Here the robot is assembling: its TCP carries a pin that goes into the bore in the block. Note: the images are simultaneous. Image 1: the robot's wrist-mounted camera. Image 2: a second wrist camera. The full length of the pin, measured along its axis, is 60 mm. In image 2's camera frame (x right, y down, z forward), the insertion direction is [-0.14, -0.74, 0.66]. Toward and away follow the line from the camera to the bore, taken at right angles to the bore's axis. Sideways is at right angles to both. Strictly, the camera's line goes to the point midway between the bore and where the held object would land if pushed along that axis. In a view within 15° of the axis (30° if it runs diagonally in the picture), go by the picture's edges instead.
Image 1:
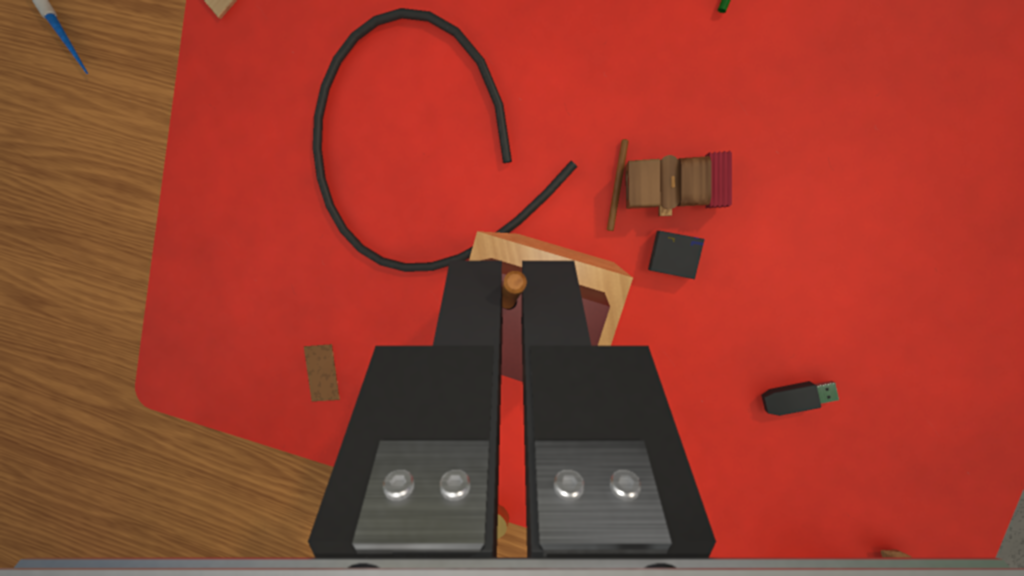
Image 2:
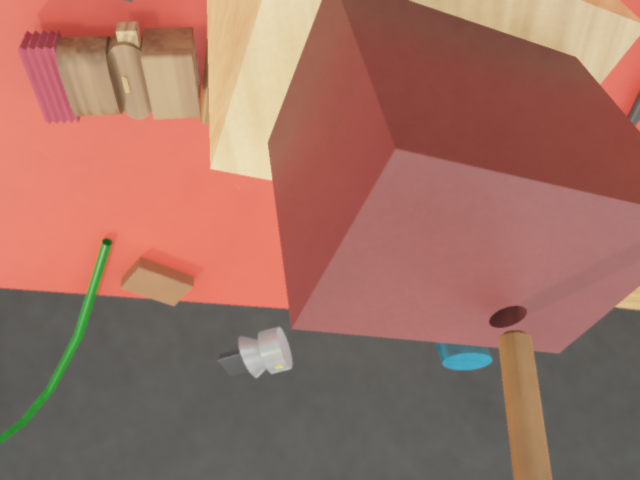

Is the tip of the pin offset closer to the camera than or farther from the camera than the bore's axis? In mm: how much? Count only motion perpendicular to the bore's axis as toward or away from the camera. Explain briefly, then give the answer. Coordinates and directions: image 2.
Leading end at [514, 333], bore at [507, 317]
Gap along the axis ≈ 2.9 mm
Pushed straight in, it lands at [507, 317]
Its miss has a component of 0.5 px farther from the camera
Scale that way ≈ 3.2 px/mm
Offset = 0.5 / 3.2 = 0.2 mm
=> 0.2 mm farther
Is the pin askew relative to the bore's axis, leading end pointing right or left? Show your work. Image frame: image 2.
Leading end at [514, 333]
10 mm back along its center line: [522, 399]
If it were straight, that would be at [540, 394]
The difference has a component of 18.8 px left
At about 7.28 px/mm, that's 18.8 / 7.28 = 2.6 mm
Its back end leans asin(2.6 / 10) = 15° that way, so its leading end points right
=> Right
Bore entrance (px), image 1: [508, 301]
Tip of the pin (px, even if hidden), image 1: [507, 301]
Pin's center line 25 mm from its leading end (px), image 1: [509, 295]
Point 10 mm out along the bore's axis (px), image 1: [503, 305]
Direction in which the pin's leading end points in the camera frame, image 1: [-0.04, 0.10, 0.99]
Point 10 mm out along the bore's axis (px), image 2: [533, 374]
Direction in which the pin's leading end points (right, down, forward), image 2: [0.06, -0.85, 0.52]
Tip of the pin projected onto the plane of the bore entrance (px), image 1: [508, 300]
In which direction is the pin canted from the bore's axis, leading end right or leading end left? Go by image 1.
Left
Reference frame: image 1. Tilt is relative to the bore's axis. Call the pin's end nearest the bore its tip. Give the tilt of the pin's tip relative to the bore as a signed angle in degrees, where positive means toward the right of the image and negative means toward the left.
-10°
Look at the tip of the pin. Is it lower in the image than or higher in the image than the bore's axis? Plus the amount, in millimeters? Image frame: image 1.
0.2 mm higher
